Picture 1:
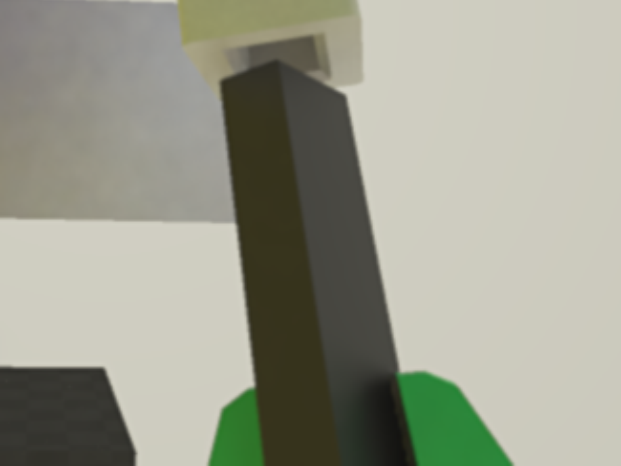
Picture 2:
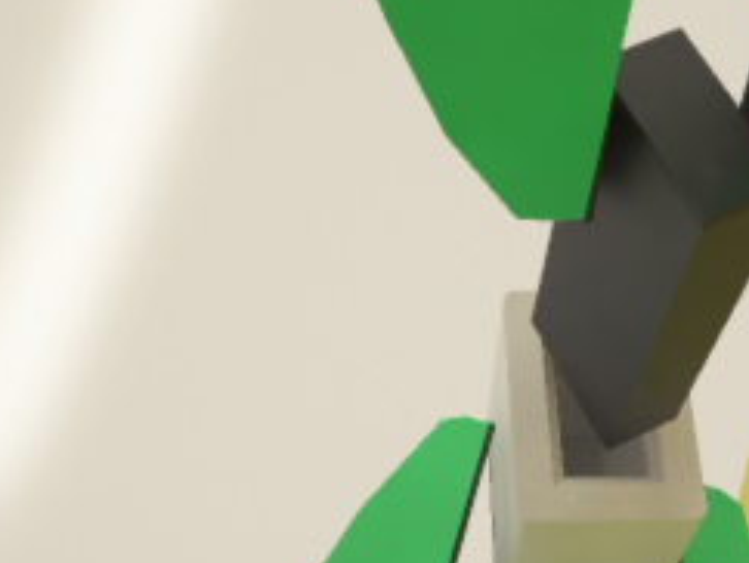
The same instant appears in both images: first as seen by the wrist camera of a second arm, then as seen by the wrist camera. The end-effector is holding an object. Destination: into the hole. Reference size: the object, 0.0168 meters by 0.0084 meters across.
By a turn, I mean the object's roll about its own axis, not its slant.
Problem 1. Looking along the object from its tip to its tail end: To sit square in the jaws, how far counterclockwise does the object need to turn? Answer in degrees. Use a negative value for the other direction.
25
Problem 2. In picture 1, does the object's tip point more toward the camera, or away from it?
away
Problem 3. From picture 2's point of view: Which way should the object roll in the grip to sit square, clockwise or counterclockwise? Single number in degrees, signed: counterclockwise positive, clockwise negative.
-25
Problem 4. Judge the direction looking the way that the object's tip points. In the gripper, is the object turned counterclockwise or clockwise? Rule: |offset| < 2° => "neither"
counterclockwise
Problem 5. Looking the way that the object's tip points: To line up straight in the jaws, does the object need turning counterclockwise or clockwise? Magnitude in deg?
clockwise, 25°
